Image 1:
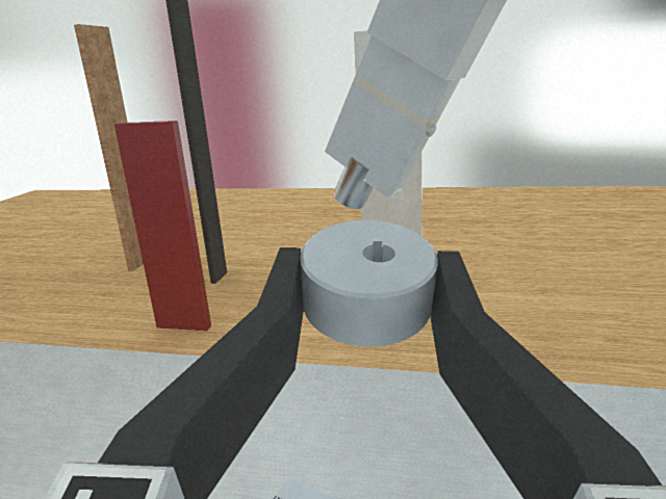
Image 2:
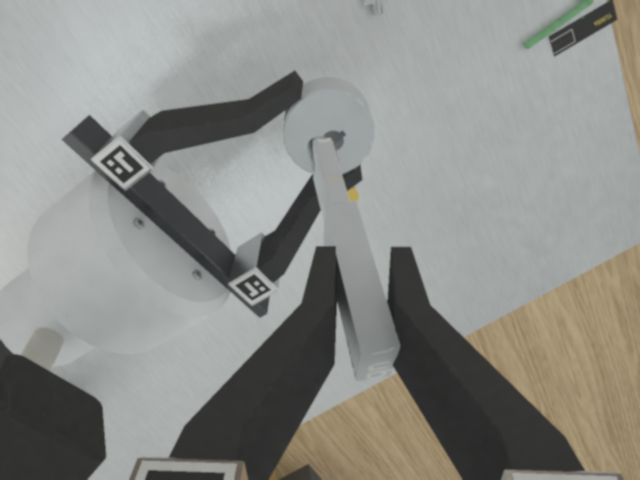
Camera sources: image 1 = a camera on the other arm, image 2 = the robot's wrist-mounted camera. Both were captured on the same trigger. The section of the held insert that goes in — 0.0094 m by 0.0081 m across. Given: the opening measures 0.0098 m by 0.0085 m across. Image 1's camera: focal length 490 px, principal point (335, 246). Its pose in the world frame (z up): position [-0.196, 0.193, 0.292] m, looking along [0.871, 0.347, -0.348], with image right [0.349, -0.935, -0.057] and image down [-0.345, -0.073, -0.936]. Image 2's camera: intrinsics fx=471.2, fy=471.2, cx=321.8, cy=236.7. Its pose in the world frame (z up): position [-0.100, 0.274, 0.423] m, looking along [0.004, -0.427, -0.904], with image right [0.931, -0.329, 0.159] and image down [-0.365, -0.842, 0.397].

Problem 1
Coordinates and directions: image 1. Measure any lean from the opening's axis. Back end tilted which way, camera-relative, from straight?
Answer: Toward the camera.

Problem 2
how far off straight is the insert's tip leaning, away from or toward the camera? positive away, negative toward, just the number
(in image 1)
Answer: +3.0°

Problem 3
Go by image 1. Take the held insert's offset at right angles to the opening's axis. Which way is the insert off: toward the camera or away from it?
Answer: Toward the camera, 1.7 mm.

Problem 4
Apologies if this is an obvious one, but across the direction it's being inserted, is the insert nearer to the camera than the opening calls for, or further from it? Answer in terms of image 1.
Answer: nearer

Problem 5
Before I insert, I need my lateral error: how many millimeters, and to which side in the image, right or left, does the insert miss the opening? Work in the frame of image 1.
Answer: 7.8 mm, left

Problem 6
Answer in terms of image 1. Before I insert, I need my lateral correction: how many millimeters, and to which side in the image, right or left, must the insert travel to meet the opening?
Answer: 7.8 mm, right

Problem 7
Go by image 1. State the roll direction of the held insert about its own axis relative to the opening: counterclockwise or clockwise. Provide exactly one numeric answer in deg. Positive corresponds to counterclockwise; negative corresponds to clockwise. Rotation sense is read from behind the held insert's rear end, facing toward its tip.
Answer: -36.0

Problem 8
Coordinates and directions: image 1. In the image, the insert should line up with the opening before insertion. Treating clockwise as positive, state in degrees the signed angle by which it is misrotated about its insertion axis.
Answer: +36.0°

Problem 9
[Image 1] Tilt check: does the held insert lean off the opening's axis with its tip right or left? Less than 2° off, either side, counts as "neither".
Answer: Left

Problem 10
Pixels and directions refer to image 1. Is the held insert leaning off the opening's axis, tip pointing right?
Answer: No
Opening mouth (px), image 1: (378, 252)
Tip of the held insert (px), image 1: (348, 199)
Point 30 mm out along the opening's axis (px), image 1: (384, 142)
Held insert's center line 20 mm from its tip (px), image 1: (383, 124)
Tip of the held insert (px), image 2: (318, 144)
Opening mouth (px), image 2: (332, 141)
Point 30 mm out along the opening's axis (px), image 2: (336, 176)
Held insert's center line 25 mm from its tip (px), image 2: (332, 197)
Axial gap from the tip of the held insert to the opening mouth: 16.3 mm
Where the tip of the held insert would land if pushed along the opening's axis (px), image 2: (317, 127)
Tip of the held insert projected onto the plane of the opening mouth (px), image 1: (348, 255)
